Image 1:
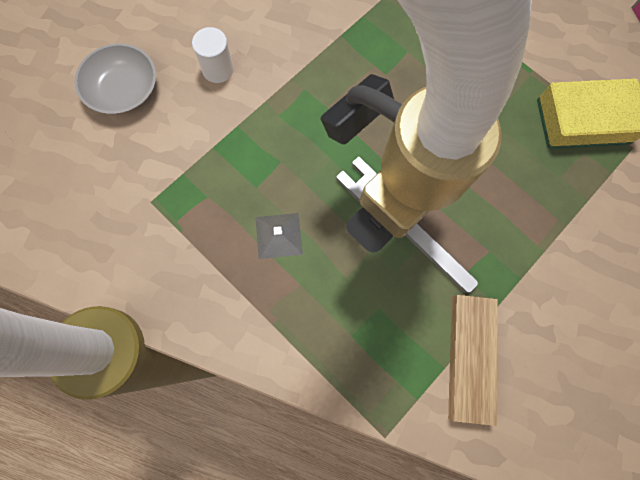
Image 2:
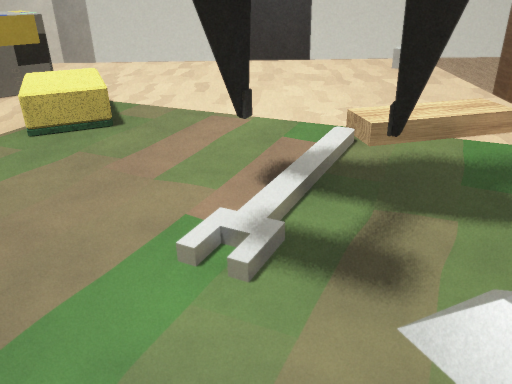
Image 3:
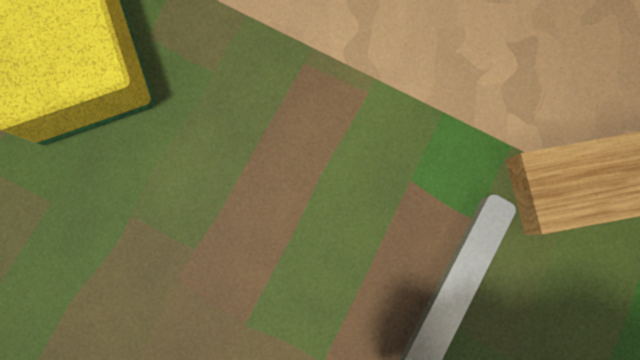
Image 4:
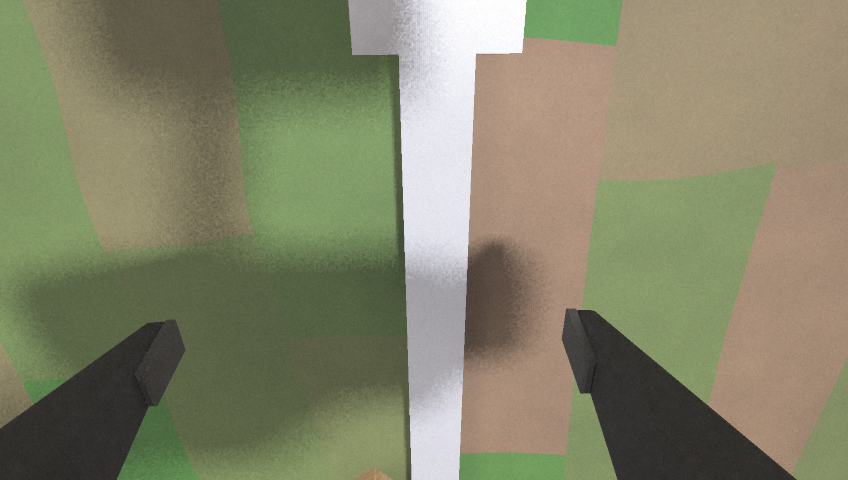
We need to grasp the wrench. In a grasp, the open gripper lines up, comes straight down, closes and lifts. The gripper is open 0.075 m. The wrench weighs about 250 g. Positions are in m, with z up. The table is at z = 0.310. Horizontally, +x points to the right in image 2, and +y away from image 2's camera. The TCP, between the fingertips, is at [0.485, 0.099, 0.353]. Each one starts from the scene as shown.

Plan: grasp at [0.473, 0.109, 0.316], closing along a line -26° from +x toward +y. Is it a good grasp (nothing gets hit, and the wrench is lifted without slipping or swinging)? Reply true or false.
true

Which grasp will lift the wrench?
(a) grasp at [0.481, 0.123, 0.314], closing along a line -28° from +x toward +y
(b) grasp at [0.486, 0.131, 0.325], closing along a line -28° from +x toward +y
(a)

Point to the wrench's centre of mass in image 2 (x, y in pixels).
[292, 184]

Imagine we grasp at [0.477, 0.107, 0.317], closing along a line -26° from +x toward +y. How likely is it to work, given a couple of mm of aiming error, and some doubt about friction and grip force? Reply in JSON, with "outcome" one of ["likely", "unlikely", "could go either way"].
{"outcome": "could go either way"}

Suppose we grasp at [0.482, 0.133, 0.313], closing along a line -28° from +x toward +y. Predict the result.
It's held firmly, and lifts cleanly.

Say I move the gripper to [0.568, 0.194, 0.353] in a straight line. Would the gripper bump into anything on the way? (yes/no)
no

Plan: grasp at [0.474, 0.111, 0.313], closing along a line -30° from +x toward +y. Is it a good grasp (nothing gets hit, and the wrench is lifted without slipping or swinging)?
Yes.

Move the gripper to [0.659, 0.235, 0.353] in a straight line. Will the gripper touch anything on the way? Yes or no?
No
